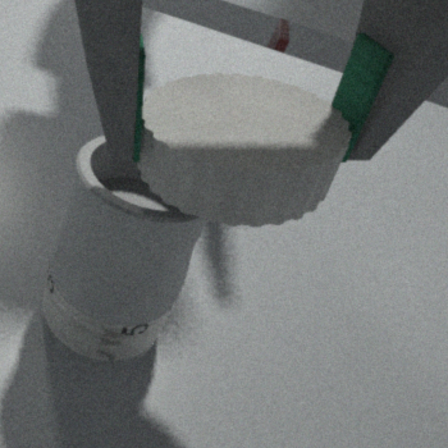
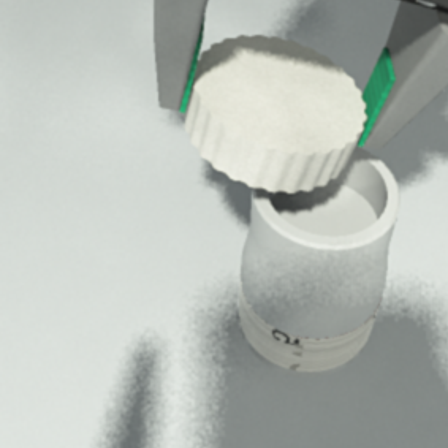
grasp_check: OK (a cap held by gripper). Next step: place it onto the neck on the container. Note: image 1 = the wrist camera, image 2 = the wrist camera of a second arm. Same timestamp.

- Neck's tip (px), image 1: (148, 170)
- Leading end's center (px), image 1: (229, 165)
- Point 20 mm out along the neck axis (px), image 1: (173, 98)
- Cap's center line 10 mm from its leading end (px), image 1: (238, 125)
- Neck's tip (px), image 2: (327, 188)
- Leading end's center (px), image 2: (267, 127)
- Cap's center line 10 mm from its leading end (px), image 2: (278, 97)
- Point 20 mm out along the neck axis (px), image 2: (336, 129)
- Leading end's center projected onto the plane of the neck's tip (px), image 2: (266, 160)
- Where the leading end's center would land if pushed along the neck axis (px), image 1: (211, 202)
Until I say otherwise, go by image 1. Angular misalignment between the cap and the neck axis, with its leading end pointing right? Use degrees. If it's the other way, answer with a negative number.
12
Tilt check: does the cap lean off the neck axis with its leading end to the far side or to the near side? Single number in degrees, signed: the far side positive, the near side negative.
4
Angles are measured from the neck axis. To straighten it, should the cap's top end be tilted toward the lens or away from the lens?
Away from the lens, 4 degrees.
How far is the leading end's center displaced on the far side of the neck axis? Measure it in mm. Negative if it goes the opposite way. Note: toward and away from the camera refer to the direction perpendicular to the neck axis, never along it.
-3
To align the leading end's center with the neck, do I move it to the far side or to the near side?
Far side
